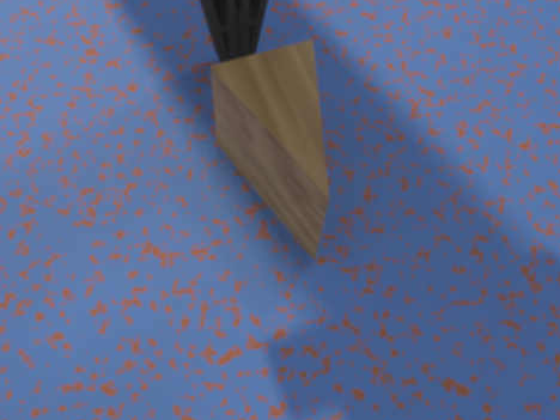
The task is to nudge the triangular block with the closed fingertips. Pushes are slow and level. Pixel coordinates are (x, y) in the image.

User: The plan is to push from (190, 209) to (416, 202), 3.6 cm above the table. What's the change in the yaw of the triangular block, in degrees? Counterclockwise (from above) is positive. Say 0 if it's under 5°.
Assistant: 31
